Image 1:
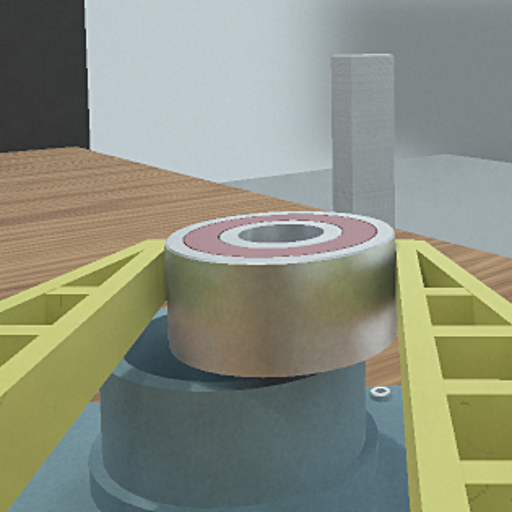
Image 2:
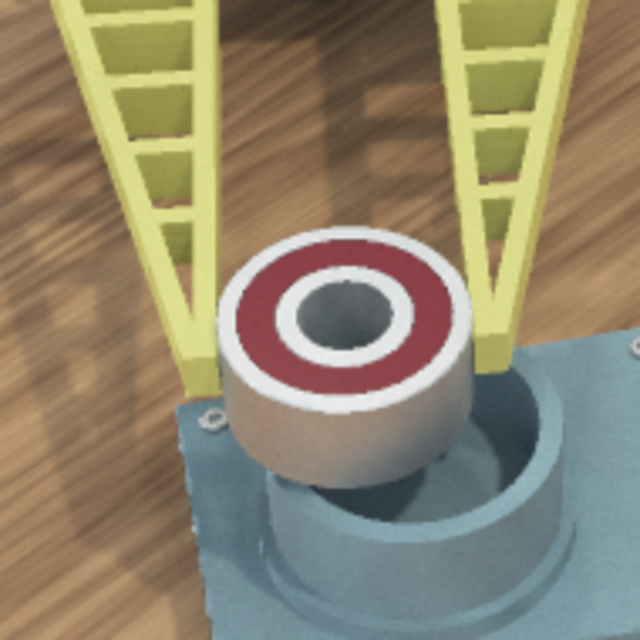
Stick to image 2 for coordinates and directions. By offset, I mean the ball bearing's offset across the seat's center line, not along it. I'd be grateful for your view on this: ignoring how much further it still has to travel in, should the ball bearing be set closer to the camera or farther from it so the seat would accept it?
closer
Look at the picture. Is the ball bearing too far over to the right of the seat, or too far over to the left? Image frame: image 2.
left
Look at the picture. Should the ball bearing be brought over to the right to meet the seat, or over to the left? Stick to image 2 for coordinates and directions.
right
